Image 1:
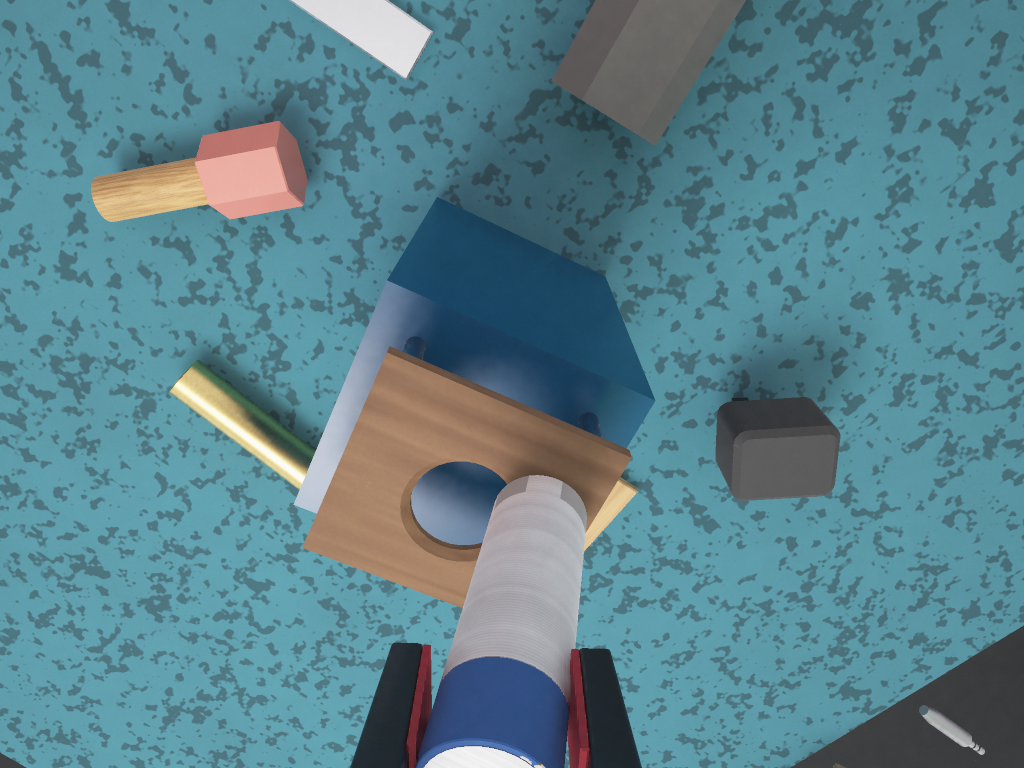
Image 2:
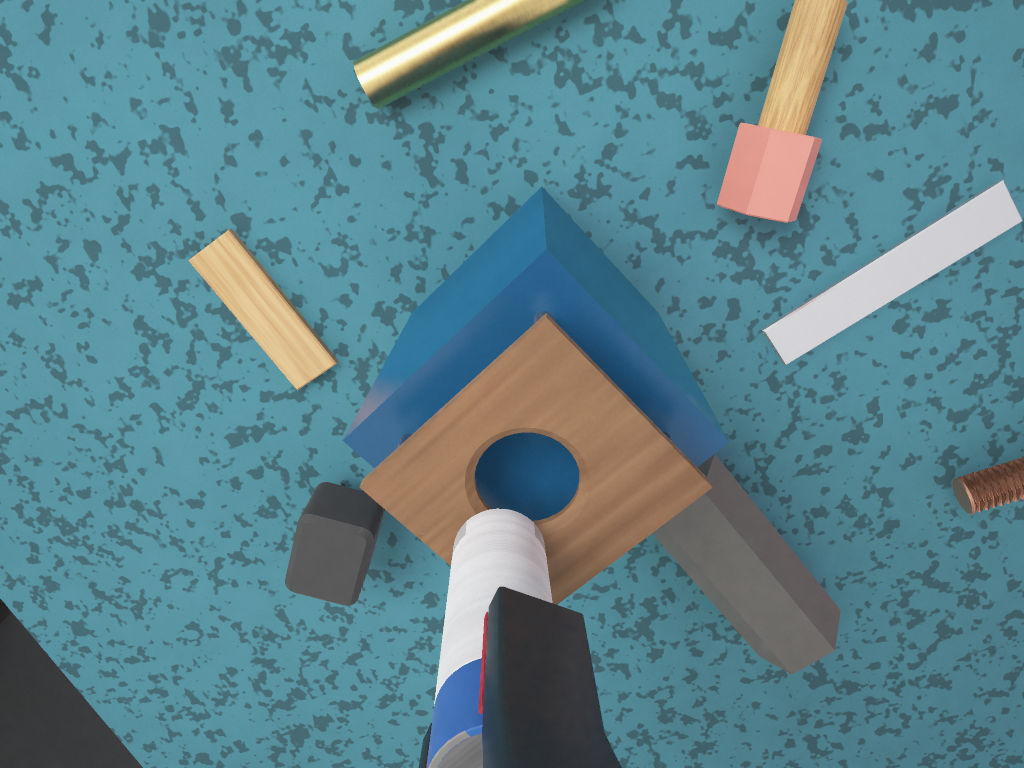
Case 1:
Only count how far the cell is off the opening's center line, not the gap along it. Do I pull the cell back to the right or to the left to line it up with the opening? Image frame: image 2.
right
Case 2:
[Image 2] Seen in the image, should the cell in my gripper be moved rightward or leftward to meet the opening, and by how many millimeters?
Rightward, 5.5 mm
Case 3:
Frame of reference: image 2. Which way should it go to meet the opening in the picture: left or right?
Right
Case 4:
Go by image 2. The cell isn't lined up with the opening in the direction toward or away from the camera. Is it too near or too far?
Too far
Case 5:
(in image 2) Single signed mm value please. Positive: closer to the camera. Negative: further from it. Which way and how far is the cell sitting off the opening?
-16.8
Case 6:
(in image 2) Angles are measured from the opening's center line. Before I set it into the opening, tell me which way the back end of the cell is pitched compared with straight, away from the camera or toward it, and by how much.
Toward the camera by 7.3°
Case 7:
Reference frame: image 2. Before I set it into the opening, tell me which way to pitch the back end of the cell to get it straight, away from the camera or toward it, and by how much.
Away from the camera by 7.3°
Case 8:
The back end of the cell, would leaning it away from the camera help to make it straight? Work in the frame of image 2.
Yes
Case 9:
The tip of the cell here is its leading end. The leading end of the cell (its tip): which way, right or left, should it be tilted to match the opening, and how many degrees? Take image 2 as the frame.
Right, 2.4°
